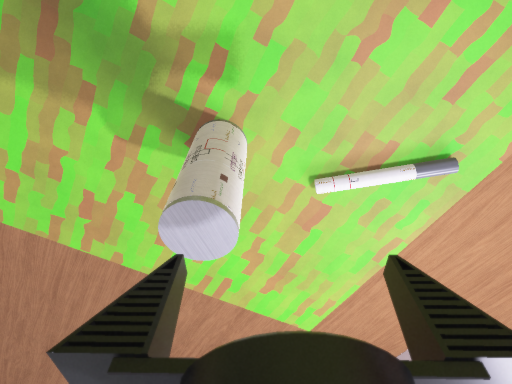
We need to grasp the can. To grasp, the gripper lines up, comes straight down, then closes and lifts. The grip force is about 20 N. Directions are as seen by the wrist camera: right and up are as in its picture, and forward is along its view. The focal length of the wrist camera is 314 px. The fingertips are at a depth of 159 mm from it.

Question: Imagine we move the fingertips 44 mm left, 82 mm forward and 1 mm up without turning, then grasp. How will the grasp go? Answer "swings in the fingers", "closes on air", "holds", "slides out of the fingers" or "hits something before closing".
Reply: slides out of the fingers
